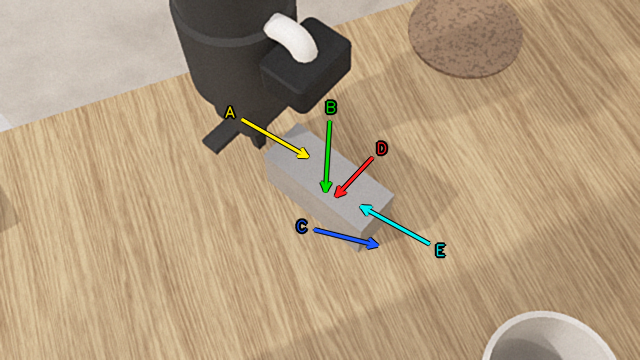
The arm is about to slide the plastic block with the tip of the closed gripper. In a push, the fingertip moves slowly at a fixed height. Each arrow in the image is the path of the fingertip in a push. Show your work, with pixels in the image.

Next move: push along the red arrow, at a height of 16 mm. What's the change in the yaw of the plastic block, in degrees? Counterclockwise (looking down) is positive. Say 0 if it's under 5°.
Center of mass: [327, 187]
Path: [371, 158] to [336, 195]
Looking along the push, its line passes 8 mm left of the center of mass.
Pushing on the left turns it clockwise.
Answer: -15
